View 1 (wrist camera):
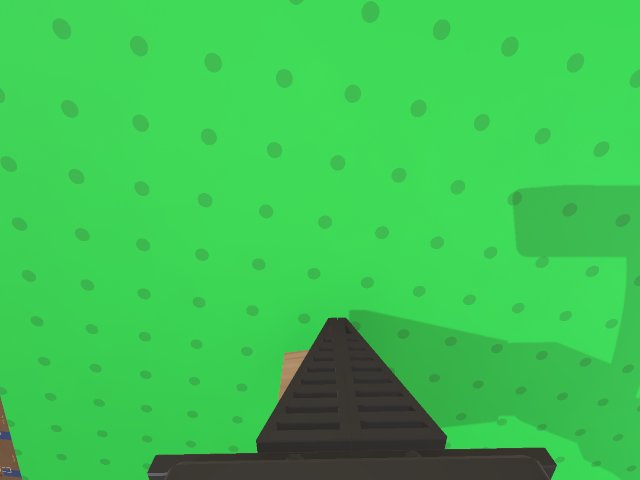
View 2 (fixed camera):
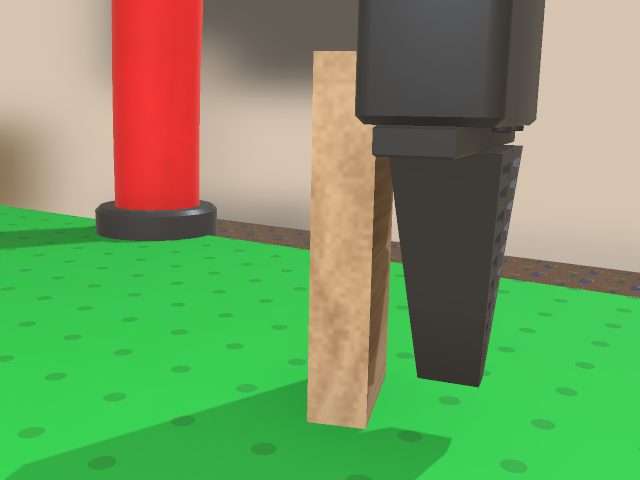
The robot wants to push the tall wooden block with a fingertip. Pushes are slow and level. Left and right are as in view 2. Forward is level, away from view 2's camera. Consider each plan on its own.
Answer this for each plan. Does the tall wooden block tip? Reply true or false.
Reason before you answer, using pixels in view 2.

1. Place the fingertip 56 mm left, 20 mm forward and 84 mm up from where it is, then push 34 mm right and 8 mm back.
Center of mass: (354, 235)
Path: (264, 78) to (383, 79)
The push is 99 mm up, and the edge of the base is 9 mm past the center of mass.
Tipping takes table friction over about 0.1, and most tables have more.
Answer: true

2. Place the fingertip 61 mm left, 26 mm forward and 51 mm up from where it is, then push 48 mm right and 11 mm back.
Center of mass: (354, 235)
Path: (249, 188) to (407, 195)
The push is 65 mm up, and the edge of the base is 9 mm past the center of mass.
Tipping takes table friction over about 0.1, and most tables have more.
Answer: true
